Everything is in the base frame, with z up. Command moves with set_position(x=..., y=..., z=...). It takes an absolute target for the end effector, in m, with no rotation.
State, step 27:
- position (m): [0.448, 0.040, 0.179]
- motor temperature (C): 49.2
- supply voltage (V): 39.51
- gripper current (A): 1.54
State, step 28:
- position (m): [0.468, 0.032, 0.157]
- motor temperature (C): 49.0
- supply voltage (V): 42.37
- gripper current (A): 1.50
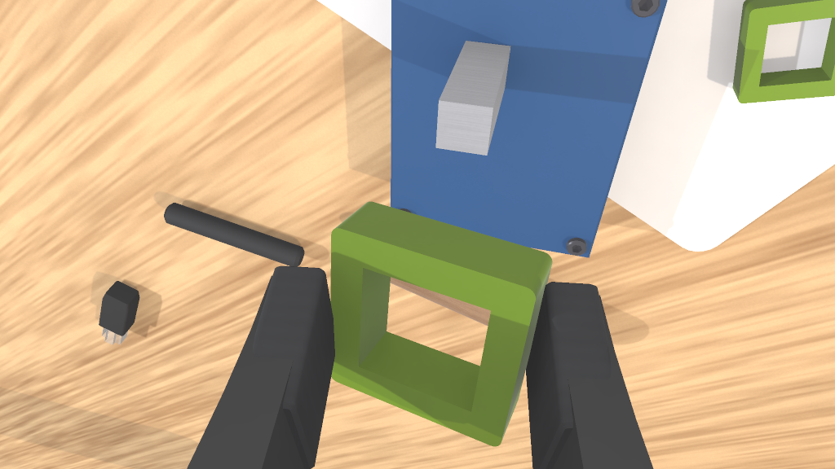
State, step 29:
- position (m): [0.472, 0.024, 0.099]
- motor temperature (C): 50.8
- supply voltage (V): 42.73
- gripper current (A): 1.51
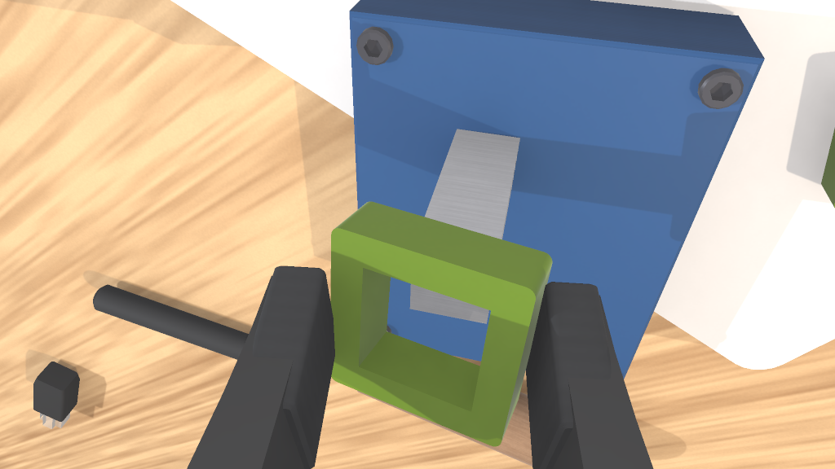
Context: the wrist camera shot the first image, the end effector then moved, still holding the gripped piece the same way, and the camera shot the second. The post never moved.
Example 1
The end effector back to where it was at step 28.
set_position(x=0.468, y=0.032, z=0.157)
